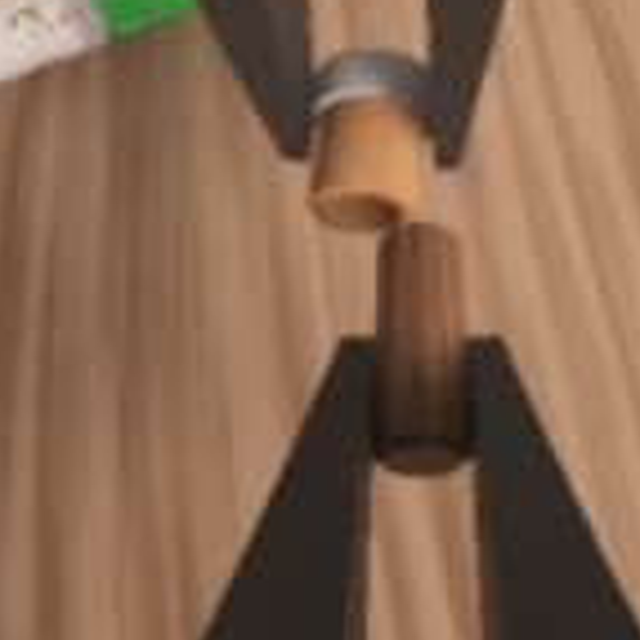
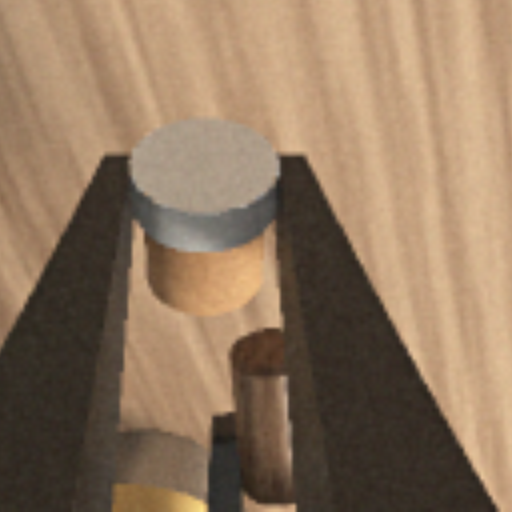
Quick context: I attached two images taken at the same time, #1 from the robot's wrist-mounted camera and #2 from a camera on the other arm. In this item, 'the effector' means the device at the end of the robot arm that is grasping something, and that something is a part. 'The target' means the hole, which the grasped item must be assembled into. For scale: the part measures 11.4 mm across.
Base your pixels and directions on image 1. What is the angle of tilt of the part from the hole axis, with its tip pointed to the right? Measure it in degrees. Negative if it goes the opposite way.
-3
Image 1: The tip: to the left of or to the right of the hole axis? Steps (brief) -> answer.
Tip at (420, 241), hole at (362, 213)
Gap along the axis ≈ 8.0 mm
Pushed straight in, it lands at (424, 191)
Its miss has a component of 59.2 px to the right
Scale that way ≈ 7.17 px/mm
Offset = 59.2 / 7.17 = 8.3 mm
Answer: Right
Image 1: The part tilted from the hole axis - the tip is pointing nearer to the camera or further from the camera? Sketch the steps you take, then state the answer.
If it were straight, the part would be seen about 65° from end-on
It's seen about 53° from end-on
Its back end leans 65 - 53 = 12° nearer to the camera, so its tip points further from the camera
Answer: Further
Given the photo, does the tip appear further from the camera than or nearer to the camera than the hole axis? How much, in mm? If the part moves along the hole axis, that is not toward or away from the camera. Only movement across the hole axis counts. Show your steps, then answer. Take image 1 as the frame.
Image 1: tip at (420, 241), hole at (362, 213)
Image 2: tip at (269, 347), hole at (204, 275)
Let g be the gap along the axis, d the offset away from image 1's camera, and s the offset to the right in image 1
s ≈ 8.3 mm
In image 1 it looks 3.1 mm out along the axis: 0.9 g + 0.44 d - 0.01 s = 3.1
In image 2 it looks 11.3 mm out along the axis: 0.64 g - 0.76 d - 0.06 s = 11.3
Solving: g = 7.9 mm, d = -8.9 mm
Answer: 8.9 mm nearer
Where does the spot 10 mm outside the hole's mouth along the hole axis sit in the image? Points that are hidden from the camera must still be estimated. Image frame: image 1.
(355, 274)
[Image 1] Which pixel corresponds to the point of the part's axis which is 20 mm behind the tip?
(421, 364)
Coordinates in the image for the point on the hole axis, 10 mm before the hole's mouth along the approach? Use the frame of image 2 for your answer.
(204, 315)
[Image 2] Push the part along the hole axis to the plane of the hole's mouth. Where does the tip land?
(271, 316)
